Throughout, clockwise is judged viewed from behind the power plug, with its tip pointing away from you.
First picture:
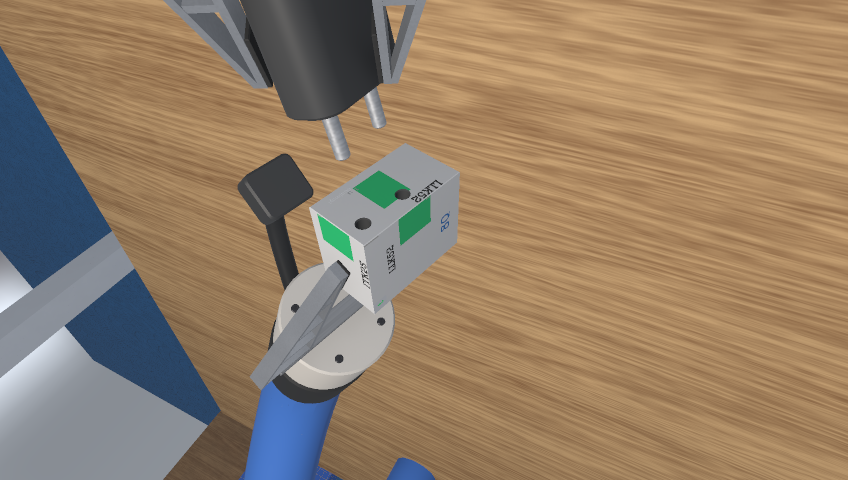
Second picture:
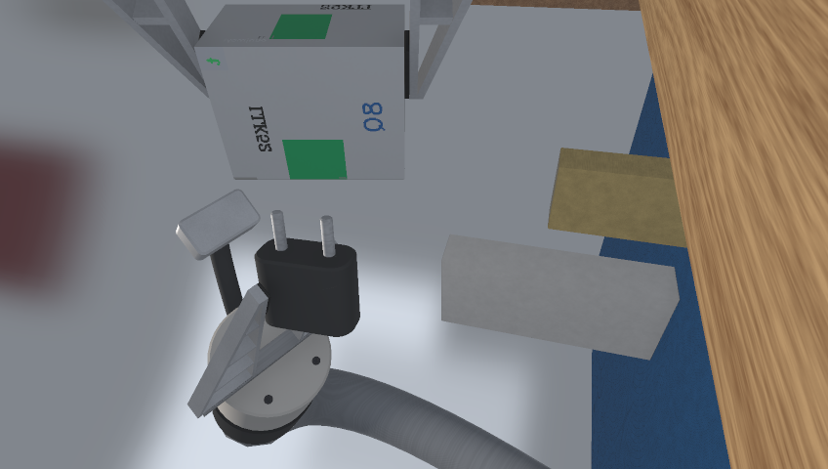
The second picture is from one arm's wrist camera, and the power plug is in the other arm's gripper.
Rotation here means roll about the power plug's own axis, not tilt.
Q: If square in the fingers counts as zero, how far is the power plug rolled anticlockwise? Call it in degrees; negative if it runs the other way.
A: -30.7
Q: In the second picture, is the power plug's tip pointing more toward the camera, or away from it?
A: Toward
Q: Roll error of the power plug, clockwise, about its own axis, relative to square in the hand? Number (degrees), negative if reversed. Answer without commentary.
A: 30.7
